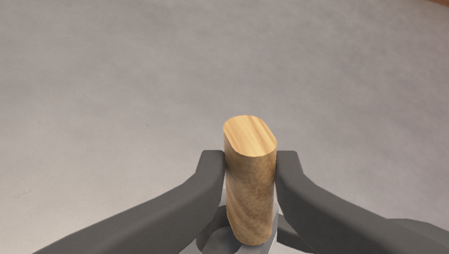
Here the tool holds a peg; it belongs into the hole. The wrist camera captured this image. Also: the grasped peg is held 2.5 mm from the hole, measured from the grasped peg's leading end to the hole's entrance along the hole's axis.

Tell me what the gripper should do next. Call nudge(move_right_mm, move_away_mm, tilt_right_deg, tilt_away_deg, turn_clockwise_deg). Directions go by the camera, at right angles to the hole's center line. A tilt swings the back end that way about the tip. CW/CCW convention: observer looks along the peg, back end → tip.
nudge(-8.4, -1.4, 0, 0, 40)
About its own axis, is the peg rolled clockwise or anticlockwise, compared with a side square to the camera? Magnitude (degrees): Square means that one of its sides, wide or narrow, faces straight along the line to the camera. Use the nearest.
19.6 degrees anticlockwise
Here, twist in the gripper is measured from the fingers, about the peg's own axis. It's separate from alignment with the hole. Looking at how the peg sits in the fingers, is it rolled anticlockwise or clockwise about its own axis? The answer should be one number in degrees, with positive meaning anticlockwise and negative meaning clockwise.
19.7
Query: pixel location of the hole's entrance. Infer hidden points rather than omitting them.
(224, 229)
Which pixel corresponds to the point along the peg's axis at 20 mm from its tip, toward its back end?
(249, 177)
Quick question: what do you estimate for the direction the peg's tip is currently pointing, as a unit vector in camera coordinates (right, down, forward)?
[0.00, 0.84, 0.55]
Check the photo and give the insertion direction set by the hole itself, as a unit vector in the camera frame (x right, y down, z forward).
[0.00, 0.84, 0.55]
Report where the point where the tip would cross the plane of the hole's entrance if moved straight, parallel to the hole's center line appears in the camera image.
(248, 225)
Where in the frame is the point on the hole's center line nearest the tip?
(224, 224)
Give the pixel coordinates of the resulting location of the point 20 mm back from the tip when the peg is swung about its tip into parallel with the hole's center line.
(249, 177)
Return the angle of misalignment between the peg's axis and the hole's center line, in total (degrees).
0.0
